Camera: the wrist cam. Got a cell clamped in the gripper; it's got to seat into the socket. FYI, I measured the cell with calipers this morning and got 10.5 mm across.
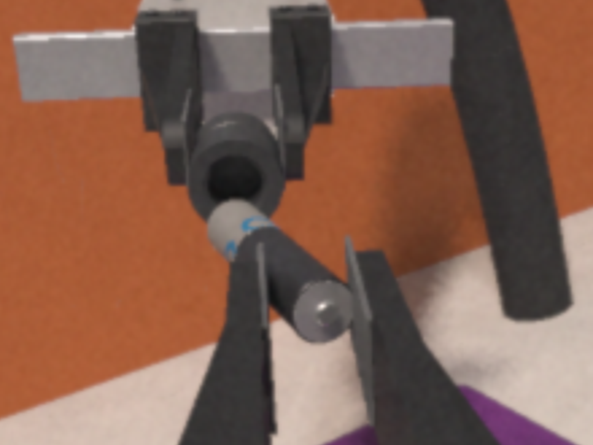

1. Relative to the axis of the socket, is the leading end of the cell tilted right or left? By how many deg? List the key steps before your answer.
Leading end at x=234, y=227
30 mm back along its center line: x=291, y=280
If it were straight, that would be at x=233, y=295
The difference has a component of 57.8 px right
At about 6.35 px/mm, that's 57.8 / 6.35 = 9.1 mm
Its back end leans asin(9.1 / 30) = 18° that way, so its leading end points left
Answer: left, 18°

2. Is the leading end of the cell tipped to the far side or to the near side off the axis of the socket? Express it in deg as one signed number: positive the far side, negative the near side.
4

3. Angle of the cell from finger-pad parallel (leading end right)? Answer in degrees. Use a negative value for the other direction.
-18

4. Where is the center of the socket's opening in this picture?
x=235, y=187

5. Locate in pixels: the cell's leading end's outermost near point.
x=233, y=201

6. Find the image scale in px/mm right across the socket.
4.9

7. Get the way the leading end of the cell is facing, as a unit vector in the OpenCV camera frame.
[-0.35, -0.37, 0.86]

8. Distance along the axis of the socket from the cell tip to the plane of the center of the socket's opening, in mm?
23.6 mm

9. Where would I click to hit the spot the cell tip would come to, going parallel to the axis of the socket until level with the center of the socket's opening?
x=234, y=186

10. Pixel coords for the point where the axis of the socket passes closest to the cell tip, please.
x=235, y=228
